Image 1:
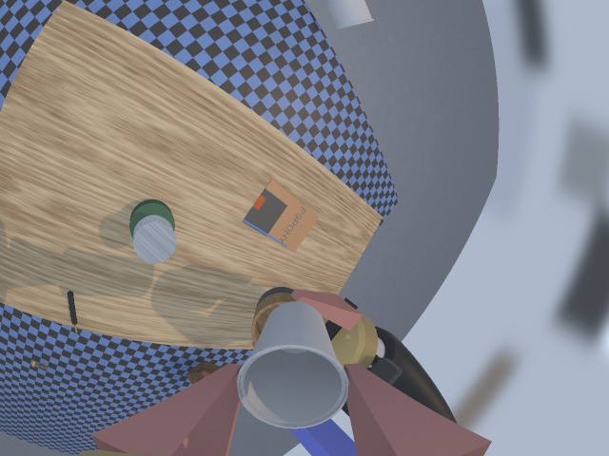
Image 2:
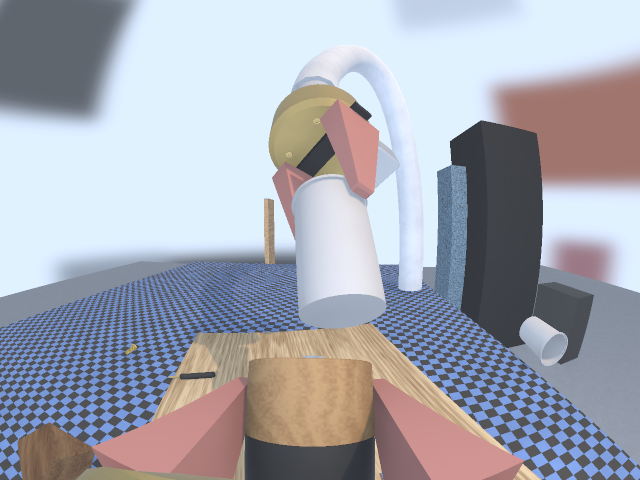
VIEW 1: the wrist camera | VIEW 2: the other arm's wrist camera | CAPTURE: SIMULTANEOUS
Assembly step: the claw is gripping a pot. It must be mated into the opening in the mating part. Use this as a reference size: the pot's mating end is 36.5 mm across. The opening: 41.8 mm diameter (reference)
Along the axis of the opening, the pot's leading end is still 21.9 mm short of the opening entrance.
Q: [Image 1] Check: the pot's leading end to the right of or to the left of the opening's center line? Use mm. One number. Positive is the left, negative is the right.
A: -8.1
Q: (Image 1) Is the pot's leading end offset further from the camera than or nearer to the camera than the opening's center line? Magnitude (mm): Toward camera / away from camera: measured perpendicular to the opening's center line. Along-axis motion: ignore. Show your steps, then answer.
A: Image 1: tip at (295, 328), opening at (283, 331)
Image 2: tip at (343, 313), opening at (310, 366)
Let g be the gap along the axis, d the offset away from image 1's camera, and s the offset to the right in image 1
s ≈ 8.1 mm
In image 1 it looks -1.4 mm out along the axis: 0.4 g + 0.92 d - 0.05 s = -1.4
In image 2 it looks 21.6 mm out along the axis: 0.99 g + 0.07 d + 0.08 s = 21.6
Solving: g = 21.9 mm, d = -10.6 mm
So: 10.6 mm nearer
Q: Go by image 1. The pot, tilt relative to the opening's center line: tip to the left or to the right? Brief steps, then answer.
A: Tip at (295, 328)
50 mm back along its center line: (293, 371)
If it were straight, that would be at (304, 371)
The difference has a component of 11.3 px to the left
At about 2.32 px/mm, that's 11.3 / 2.32 = 4.9 mm
Its back end leans asin(4.9 / 50) = 6° that way, so its tip points to the right
So: Right
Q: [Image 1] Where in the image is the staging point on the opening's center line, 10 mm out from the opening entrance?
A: (283, 337)
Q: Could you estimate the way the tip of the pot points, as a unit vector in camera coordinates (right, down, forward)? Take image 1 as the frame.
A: [-0.02, 0.02, 1.00]
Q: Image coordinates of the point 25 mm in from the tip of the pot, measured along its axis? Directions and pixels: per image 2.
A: (337, 264)
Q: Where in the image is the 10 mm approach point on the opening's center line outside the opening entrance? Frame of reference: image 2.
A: (310, 341)
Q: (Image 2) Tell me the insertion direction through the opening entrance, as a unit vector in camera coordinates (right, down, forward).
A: [0.00, 0.82, -0.57]
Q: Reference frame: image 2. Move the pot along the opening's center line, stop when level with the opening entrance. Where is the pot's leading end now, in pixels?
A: (344, 366)
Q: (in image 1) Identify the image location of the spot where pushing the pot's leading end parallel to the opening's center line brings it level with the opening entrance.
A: (292, 317)
